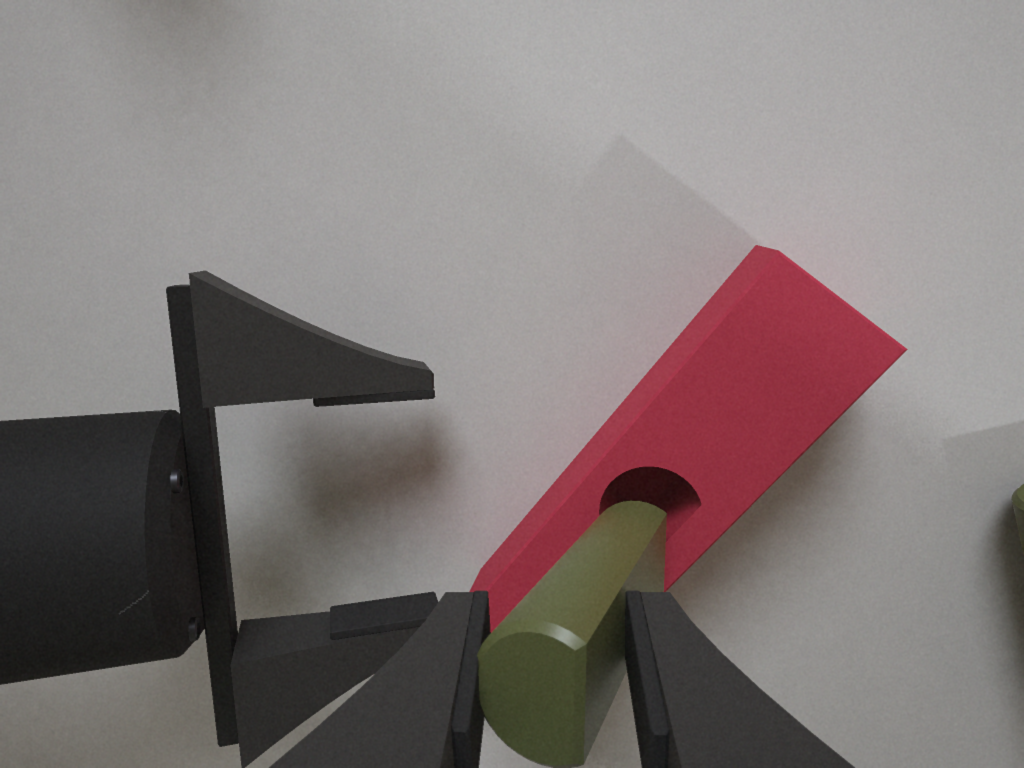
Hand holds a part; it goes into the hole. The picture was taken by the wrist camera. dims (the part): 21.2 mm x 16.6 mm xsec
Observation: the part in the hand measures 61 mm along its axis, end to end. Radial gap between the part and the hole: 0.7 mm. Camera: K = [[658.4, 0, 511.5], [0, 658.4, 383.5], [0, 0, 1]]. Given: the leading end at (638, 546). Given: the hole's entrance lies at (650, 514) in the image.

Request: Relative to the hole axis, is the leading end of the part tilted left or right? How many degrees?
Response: right, 11 degrees
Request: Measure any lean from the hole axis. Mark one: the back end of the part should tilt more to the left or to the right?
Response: right
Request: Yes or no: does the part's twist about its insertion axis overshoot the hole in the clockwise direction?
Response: No
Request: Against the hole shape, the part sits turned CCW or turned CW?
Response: CCW
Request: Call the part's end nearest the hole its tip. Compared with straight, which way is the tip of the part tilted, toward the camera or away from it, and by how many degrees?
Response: Away from the camera, 7°
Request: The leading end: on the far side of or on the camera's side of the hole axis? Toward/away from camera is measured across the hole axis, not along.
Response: far side
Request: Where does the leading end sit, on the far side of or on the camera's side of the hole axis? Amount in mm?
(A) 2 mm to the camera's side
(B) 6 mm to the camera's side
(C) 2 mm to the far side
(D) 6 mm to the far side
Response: D
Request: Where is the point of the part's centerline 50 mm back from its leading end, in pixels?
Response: (566, 657)
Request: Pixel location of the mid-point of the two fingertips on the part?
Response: (557, 621)
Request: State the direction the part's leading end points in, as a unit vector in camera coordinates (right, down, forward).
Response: [0.39, -0.11, 0.91]
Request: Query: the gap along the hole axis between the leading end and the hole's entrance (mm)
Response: 3 mm
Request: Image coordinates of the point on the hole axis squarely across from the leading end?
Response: (650, 520)
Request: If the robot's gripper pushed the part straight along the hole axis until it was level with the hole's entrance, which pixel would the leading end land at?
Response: (638, 539)
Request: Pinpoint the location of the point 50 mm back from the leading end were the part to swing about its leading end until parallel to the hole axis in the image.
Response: (631, 705)
